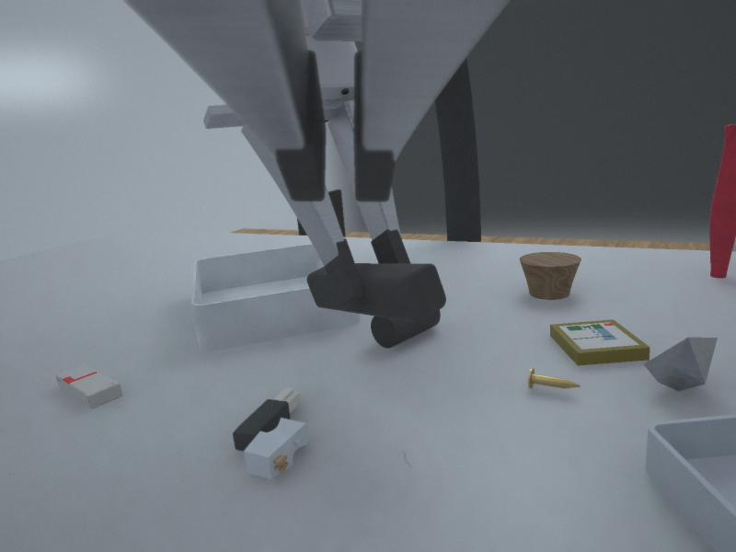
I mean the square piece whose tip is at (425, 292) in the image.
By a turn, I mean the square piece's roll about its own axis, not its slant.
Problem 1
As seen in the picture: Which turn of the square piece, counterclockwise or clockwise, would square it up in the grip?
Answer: Clockwise
